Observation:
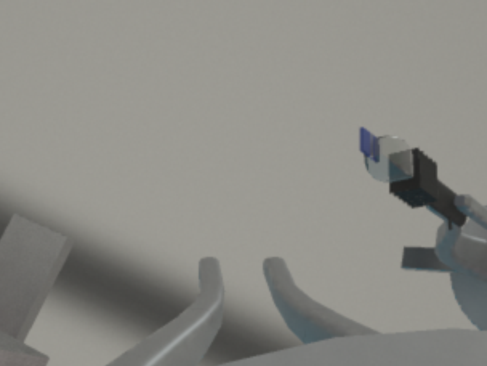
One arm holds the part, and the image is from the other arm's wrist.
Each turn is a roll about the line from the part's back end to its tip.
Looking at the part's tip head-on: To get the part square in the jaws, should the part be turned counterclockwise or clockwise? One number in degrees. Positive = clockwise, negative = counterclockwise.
10

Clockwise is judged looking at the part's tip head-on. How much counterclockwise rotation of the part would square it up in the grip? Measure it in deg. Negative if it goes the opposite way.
-10

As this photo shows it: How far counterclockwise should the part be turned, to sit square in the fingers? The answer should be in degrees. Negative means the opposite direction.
-10

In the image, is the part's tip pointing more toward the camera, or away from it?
Toward
